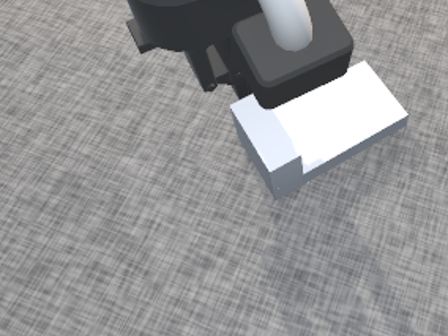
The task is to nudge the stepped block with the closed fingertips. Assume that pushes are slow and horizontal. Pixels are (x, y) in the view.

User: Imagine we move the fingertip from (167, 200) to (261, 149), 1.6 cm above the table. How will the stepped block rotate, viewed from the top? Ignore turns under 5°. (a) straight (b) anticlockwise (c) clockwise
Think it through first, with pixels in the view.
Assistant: In the view, it goes mostly right.
The center of mass is at (308, 129). Projected to the push's height, it's at (307, 125).
The push's line passes through the center of mass.
Pushing right, through the center of mass, slides it with almost no turn.
Answer: a
